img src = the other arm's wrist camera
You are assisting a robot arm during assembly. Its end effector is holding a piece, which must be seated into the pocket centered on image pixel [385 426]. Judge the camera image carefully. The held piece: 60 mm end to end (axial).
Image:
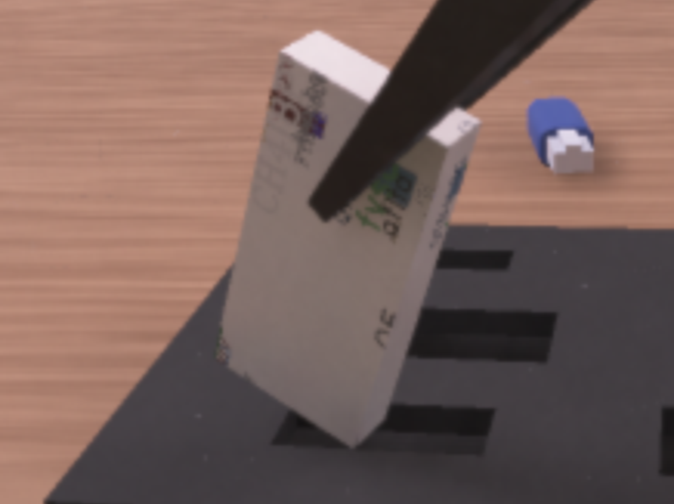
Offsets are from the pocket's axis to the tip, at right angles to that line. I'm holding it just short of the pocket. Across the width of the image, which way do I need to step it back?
To the right.
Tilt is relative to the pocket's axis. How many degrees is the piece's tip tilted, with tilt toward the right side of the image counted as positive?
-15°
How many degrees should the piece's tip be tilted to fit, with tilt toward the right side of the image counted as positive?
15°
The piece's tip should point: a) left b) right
b
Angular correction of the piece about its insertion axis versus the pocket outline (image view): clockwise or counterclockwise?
counterclockwise
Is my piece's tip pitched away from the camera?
Yes.
